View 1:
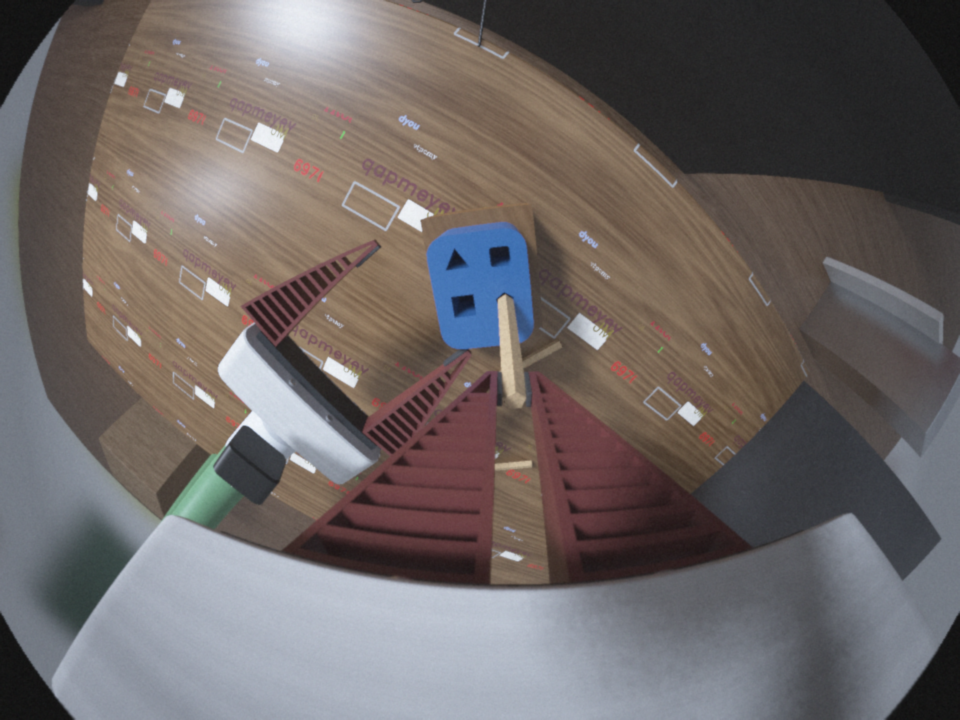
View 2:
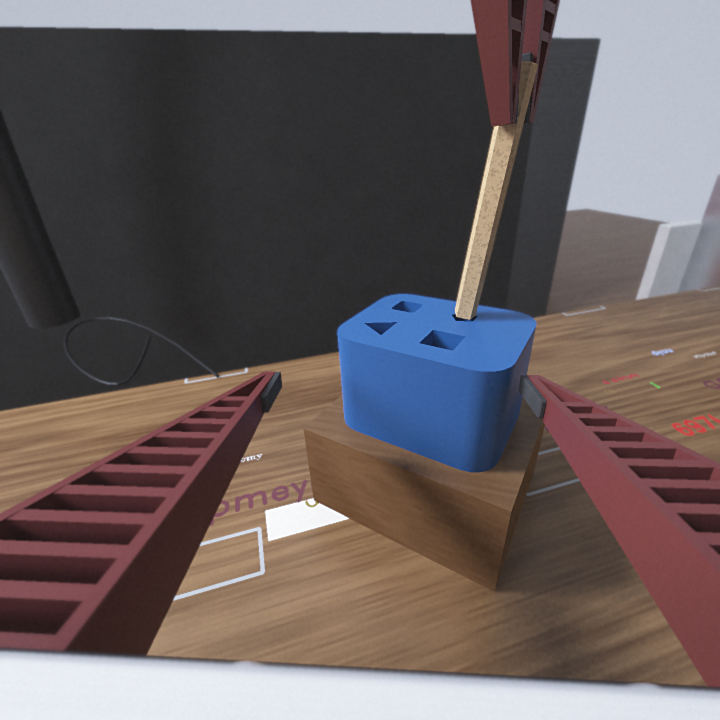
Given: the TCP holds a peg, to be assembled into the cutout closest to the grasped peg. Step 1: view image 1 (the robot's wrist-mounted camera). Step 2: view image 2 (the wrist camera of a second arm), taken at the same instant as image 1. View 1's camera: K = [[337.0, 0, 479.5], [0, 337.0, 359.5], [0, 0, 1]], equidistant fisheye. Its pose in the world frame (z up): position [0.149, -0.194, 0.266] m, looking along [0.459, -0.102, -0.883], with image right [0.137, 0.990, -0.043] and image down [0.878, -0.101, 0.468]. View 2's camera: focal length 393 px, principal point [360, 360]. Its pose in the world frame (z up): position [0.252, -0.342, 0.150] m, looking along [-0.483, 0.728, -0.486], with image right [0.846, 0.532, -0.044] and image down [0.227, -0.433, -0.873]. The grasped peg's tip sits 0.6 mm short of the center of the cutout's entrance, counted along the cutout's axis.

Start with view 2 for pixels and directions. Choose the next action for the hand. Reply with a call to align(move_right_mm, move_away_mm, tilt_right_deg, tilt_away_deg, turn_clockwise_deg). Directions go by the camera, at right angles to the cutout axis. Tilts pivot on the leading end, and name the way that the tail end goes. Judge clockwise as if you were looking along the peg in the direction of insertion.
align(0.1, 0.0, -7, 2, -7)
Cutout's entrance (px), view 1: [505, 301]
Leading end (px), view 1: [505, 301]
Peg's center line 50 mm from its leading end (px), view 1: [510, 351]
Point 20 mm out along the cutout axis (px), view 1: [506, 313]
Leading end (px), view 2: [464, 315]
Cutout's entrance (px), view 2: [464, 316]
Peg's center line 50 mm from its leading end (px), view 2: [495, 180]
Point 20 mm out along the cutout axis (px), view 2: [469, 267]
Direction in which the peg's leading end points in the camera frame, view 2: [-0.06, 0.84, 0.54]
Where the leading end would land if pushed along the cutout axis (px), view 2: [464, 316]
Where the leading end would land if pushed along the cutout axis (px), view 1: [505, 301]
